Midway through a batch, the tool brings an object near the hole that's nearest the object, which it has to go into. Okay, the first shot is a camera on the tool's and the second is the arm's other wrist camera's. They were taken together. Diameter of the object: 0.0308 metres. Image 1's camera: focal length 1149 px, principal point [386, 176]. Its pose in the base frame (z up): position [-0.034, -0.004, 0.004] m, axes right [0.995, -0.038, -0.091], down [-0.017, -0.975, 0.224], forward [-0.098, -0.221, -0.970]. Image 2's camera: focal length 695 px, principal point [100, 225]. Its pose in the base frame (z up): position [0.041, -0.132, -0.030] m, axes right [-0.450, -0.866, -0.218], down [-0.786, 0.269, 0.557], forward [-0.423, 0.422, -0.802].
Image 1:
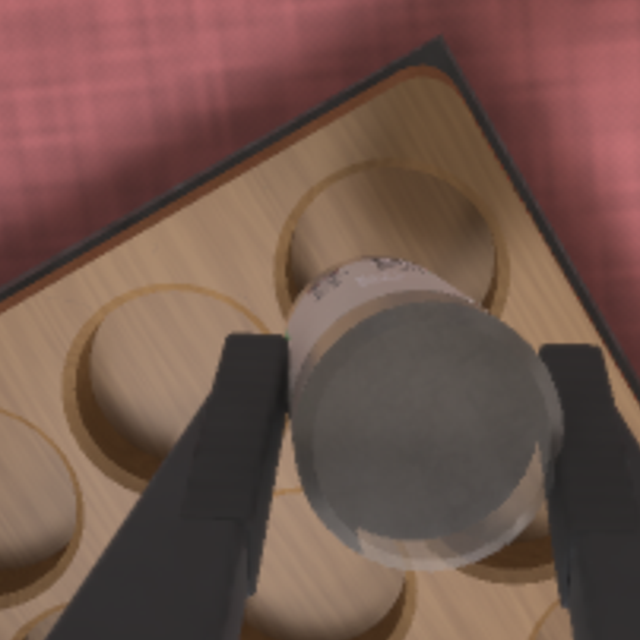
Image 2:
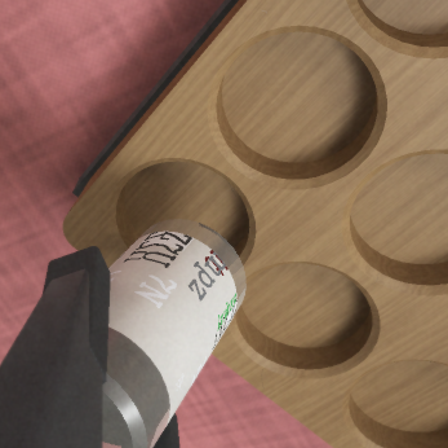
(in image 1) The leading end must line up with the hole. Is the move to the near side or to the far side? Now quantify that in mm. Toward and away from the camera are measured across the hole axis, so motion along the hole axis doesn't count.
near side, 7 mm
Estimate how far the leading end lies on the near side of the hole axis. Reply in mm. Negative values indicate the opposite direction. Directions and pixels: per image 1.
-7
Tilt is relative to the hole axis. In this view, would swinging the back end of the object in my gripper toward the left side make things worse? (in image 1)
No
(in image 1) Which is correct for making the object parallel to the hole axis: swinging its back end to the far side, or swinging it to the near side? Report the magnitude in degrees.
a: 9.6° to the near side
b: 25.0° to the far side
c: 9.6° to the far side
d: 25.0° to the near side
c
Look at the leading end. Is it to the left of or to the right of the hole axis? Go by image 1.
left
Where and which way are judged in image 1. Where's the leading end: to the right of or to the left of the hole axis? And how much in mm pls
left, 2 mm
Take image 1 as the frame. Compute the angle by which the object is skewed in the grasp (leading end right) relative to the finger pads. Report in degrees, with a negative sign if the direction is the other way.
-7.9
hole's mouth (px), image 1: [391, 274]
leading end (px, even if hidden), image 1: [374, 346]
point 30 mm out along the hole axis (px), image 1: [389, 325]
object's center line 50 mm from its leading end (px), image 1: [417, 415]
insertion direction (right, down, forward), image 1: [0.02, -0.18, 0.98]
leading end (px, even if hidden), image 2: [190, 269]
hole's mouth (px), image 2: [179, 226]
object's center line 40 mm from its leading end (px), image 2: [121, 357]
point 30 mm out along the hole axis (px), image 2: [156, 287]
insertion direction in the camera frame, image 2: [0.29, -0.51, 0.81]
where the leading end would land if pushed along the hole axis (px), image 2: [204, 228]
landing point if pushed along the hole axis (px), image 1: [377, 309]
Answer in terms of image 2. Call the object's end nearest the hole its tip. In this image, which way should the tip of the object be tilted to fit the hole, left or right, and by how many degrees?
Left, 11.8 degrees
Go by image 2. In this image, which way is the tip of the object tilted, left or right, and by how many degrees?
Right, 11.8 degrees
